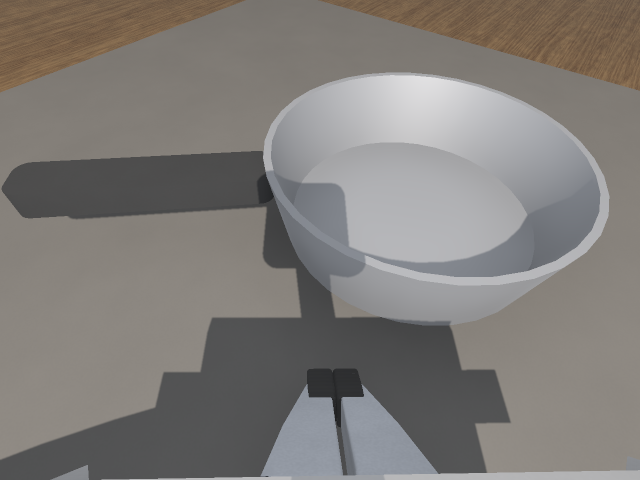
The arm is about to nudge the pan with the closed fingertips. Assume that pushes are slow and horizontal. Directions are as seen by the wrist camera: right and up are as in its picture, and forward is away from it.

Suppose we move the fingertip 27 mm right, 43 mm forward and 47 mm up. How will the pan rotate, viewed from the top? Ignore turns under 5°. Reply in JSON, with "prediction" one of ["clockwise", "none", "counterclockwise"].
{"prediction": "none"}
